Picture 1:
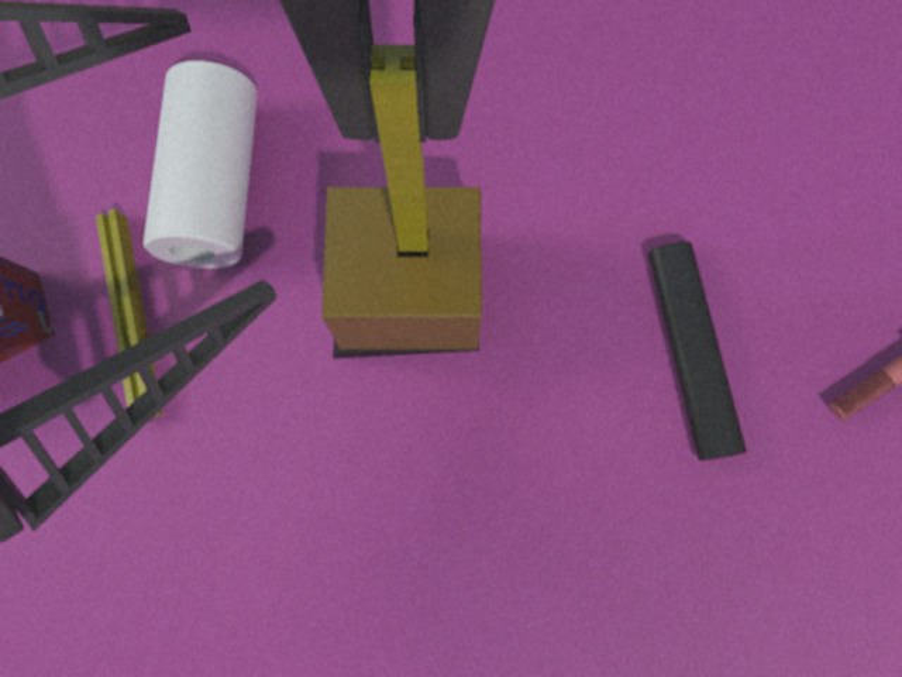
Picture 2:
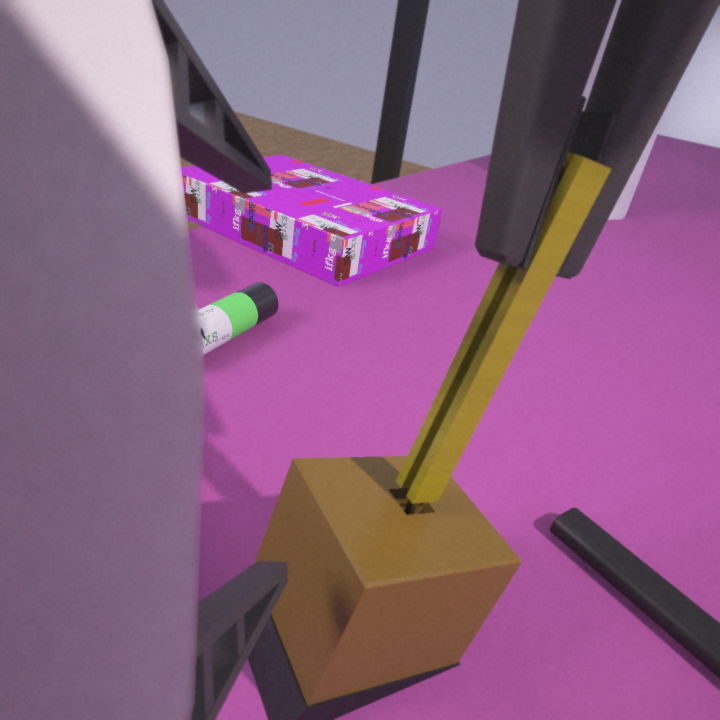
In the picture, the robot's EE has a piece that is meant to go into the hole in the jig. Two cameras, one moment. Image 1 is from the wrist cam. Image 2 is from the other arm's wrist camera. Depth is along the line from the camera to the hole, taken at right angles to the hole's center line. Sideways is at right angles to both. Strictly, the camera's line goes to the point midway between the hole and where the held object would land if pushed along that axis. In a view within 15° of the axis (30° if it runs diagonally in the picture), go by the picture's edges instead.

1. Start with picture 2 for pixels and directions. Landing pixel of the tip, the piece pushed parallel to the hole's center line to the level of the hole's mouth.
[412, 499]

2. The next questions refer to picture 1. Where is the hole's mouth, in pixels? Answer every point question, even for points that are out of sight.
[412, 242]

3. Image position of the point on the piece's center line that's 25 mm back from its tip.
[409, 198]

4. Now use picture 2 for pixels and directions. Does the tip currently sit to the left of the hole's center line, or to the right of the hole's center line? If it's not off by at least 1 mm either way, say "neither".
neither

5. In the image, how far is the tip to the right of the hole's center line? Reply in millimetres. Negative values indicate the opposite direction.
0.0

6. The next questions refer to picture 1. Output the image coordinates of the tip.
[413, 237]

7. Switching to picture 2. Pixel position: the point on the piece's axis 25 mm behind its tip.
[459, 404]

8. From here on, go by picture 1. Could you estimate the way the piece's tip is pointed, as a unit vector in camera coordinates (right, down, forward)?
[0.00, 0.25, 0.97]

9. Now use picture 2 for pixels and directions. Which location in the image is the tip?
[416, 491]

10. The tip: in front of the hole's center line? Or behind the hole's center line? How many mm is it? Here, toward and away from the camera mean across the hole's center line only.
0.5 mm behind

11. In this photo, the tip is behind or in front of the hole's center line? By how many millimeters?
0.5 mm behind

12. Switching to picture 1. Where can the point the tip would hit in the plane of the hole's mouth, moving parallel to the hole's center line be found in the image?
[414, 241]

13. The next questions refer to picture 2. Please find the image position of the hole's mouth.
[411, 500]

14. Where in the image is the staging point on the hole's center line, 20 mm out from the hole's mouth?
[444, 433]
